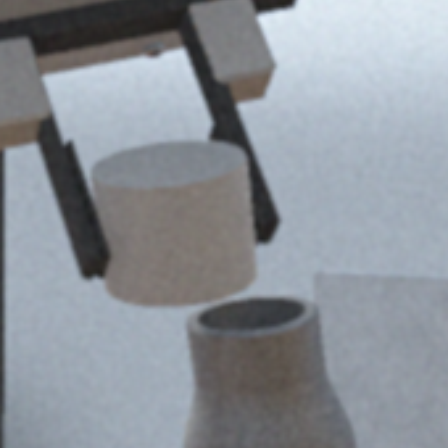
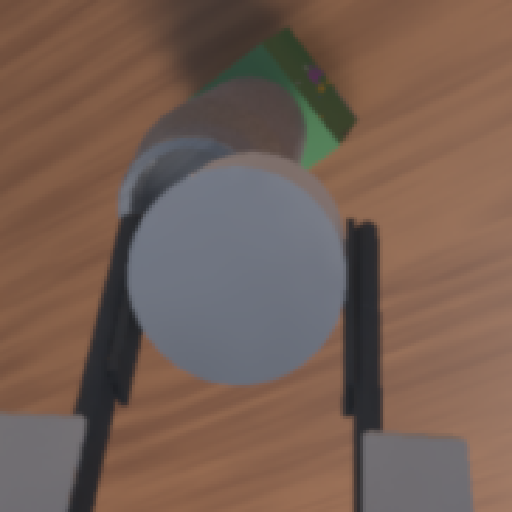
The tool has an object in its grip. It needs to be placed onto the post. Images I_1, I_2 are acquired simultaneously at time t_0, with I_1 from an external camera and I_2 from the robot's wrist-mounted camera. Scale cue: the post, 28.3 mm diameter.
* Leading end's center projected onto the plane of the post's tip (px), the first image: [186, 321]

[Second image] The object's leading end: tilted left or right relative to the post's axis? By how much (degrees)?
0°
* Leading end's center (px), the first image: [180, 280]
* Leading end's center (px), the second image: [253, 242]
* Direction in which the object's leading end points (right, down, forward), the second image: [0.07, -0.01, 1.00]
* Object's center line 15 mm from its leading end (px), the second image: [244, 259]
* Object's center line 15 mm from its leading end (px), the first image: [173, 215]

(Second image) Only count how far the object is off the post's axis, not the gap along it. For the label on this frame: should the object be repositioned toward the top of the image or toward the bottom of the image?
Top

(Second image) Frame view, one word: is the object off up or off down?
down
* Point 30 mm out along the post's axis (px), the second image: [157, 248]
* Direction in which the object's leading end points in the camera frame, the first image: [0.16, 0.95, 0.26]
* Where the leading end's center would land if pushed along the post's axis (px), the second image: [258, 230]

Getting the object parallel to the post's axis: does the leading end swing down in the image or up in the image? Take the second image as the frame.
Up

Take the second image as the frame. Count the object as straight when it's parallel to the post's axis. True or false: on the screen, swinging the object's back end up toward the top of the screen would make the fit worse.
True
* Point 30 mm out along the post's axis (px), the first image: [233, 180]
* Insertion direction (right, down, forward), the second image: [0.07, -0.08, 0.99]
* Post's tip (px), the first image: [251, 313]
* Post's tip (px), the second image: [189, 208]

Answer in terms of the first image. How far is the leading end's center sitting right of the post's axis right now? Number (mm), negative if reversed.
-14

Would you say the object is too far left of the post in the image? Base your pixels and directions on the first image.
Yes

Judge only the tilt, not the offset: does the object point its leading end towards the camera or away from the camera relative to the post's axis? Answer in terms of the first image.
Away
